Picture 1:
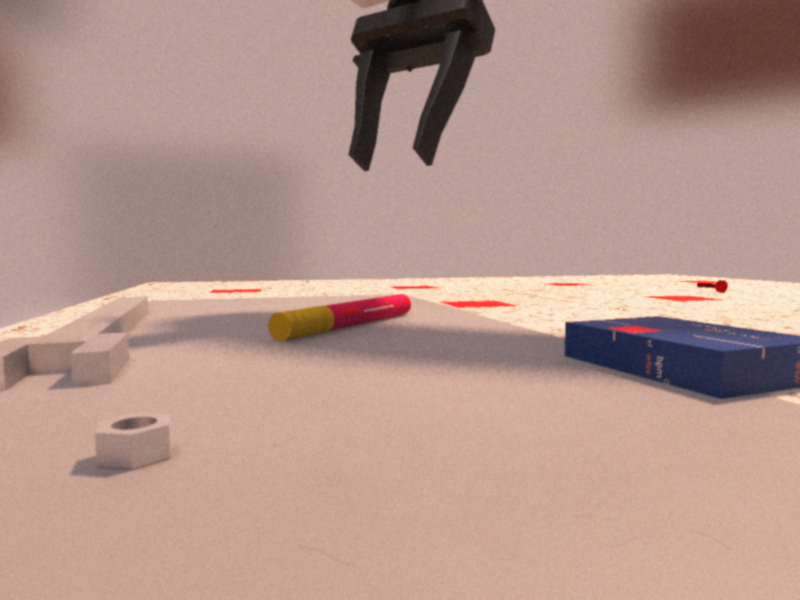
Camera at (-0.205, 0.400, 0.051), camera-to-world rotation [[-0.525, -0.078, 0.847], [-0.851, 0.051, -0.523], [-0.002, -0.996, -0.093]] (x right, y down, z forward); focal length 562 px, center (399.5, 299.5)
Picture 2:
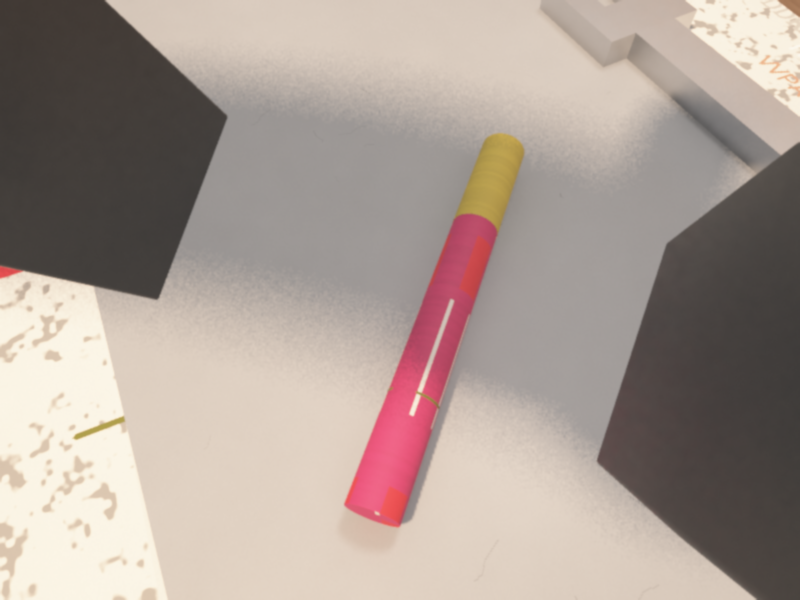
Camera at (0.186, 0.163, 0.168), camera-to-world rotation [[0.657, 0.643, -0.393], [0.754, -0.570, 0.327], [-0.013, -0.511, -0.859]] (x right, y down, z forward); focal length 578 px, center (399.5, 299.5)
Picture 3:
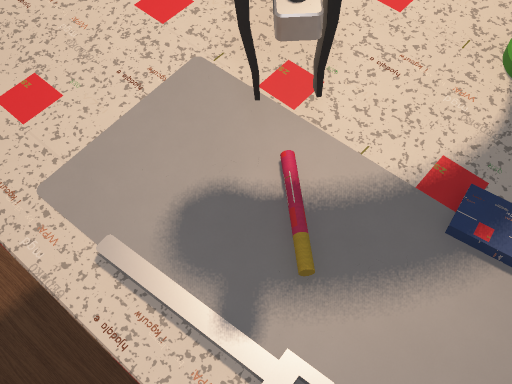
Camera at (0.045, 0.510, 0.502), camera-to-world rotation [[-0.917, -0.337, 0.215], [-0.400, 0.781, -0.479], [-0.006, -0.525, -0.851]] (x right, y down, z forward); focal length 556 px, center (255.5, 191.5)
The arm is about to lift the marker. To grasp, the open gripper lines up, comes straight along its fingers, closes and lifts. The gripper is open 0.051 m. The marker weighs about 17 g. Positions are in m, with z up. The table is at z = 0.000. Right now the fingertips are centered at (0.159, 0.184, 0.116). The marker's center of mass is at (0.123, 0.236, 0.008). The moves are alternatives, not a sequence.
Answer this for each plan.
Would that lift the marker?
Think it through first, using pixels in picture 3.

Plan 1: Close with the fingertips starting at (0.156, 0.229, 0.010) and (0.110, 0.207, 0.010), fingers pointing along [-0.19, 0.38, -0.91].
Open fingertips: (269, 193) and (318, 191)
Their height above the table: 0.010 m
Way in: clear.
The fingers overlap it by 0.012 m from their tips.
Width at the pads: 0.015 m
Once gripped, the pads press on it head-on.
Weight: about 17 g
Center of mass: (296, 210)
The pads can hold that.
Answer: Yes

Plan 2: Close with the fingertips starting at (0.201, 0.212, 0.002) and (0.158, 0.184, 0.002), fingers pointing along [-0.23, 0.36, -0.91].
Open fingertips: (237, 170) and (283, 163)
Their height above the table: 0.002 m
Way in: a finger hits the marker at (287, 150).
Answer: No

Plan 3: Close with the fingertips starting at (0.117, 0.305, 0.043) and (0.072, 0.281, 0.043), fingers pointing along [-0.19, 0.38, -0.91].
Open fingertips: (277, 253) and (333, 250)
Their height above the table: 0.043 m
Way in: clear.
Between the pads: nothing. They close 0.024 m short of it.
Answer: No

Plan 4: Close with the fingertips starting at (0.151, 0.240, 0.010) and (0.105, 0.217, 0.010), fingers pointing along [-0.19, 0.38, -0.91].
Open fingertips: (270, 203) and (319, 200)
Their height above the table: 0.010 m
Way in: clear.
The fingers overlap it by 0.012 m from their tips.
Width at the pads: 0.015 m
Once gripped, the pads press on it head-on.
Weight: about 17 g
Center of mass: (296, 210)
The pads can hold that.
Answer: Yes

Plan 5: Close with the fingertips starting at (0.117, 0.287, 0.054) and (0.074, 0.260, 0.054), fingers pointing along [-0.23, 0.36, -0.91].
Open fingertips: (285, 232) and (339, 224)
Their height above the table: 0.054 m
Way in: clear.
Between the pads: nothing. They close 0.036 m short of it.
Answer: No
